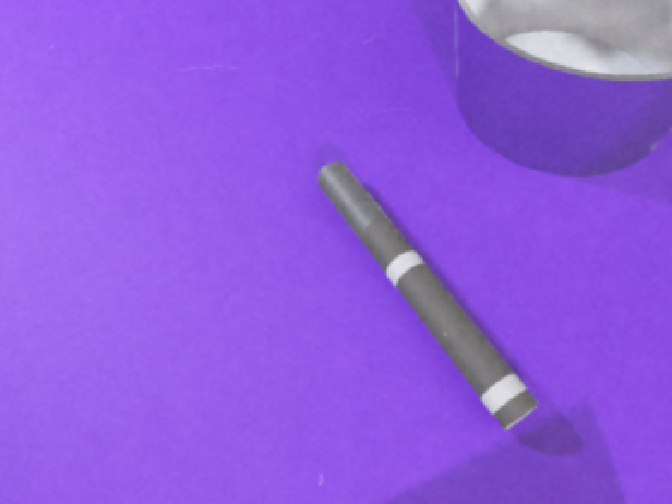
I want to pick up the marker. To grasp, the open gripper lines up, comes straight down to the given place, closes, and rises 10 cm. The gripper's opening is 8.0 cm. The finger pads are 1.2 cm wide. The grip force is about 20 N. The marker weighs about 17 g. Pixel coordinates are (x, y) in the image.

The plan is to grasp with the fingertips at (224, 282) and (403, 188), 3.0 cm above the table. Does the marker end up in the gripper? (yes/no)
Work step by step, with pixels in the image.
Way in: clear.
Between the pads: nothing. They close 1.4 cm short of it.
Answer: no
